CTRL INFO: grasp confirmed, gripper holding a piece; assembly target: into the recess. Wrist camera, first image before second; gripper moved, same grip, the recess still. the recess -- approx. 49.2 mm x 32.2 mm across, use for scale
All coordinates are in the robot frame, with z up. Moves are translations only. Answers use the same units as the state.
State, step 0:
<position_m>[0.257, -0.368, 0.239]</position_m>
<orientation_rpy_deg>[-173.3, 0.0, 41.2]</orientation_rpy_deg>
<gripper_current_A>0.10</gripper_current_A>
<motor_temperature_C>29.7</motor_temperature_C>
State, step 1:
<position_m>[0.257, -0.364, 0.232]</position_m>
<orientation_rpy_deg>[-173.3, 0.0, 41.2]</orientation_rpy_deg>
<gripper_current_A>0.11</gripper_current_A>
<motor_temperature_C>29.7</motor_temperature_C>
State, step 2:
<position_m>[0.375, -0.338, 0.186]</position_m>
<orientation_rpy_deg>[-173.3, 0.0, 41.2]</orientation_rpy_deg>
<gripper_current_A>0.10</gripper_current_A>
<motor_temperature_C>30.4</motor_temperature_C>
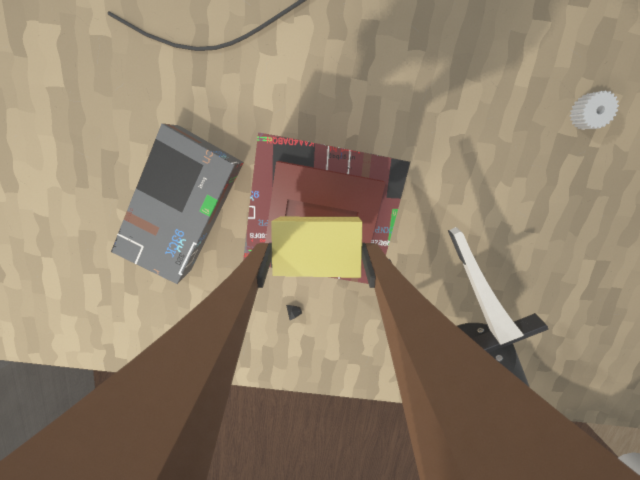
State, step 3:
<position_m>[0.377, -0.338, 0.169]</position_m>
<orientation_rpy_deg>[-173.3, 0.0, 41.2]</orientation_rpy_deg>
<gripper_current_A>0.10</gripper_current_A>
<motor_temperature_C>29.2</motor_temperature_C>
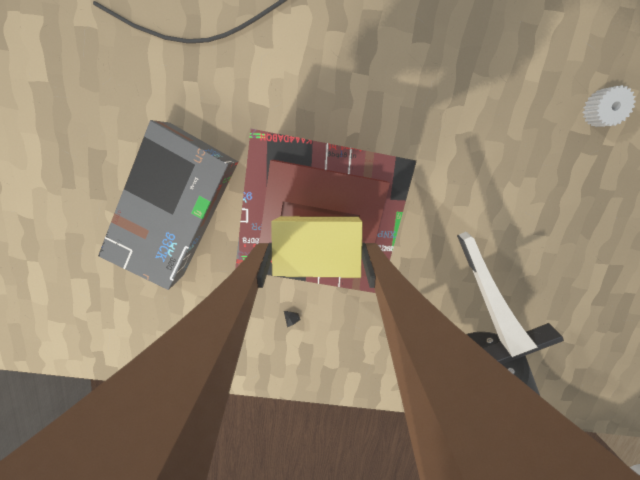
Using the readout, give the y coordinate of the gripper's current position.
-0.338 m
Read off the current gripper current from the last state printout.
0.10 A
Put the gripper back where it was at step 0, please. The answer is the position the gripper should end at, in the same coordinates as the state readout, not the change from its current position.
[0.257, -0.368, 0.239]
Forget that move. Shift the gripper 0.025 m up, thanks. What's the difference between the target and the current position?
[0.000, 0.000, 0.025]
